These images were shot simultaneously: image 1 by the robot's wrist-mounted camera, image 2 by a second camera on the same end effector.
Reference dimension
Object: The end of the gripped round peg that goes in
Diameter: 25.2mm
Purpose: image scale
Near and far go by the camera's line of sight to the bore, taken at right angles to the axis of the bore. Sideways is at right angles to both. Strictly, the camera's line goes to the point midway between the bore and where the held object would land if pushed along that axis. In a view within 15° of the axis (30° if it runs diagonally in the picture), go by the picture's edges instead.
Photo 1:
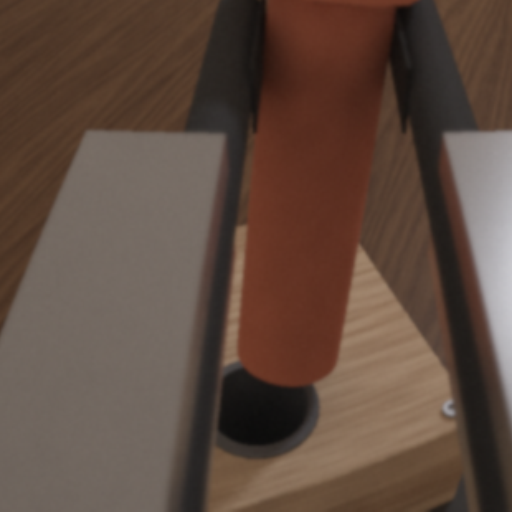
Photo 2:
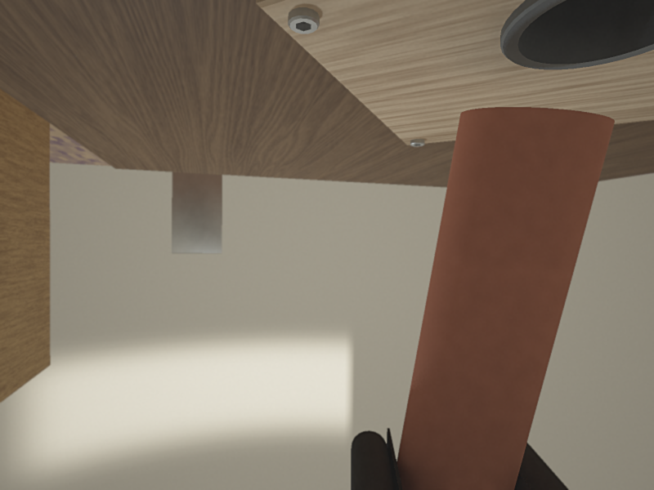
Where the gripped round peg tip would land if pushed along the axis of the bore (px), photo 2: (532, 54)
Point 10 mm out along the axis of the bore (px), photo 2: (605, 89)

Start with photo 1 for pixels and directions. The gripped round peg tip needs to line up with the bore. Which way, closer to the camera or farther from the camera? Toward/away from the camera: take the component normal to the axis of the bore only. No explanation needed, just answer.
Closer

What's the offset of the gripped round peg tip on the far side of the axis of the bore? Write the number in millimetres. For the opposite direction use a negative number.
+8
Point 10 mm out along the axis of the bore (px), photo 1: (255, 382)

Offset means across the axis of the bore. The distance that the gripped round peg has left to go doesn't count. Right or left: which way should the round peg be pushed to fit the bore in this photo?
It should be pushed to the left.

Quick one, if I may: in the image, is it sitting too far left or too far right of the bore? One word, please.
right

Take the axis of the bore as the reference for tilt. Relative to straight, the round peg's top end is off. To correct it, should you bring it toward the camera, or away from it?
toward

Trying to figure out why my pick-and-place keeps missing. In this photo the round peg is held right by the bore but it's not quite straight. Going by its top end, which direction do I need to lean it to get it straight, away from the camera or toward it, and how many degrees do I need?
Toward the camera, 11°
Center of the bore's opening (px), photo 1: (257, 404)
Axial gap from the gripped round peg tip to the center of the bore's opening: 12 mm
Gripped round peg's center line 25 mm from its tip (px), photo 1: (297, 272)
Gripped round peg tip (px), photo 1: (287, 351)
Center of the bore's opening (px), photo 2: (606, 27)
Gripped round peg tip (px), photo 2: (531, 118)
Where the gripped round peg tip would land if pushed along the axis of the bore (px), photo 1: (288, 378)

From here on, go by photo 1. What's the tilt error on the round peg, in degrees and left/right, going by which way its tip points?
8° left

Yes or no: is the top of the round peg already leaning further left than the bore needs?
no

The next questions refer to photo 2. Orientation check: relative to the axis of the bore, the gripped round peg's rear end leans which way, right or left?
Left

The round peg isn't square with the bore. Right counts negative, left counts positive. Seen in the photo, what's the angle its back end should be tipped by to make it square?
-11°

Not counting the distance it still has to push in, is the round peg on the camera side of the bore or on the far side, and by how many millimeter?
On the far side, 4 mm.
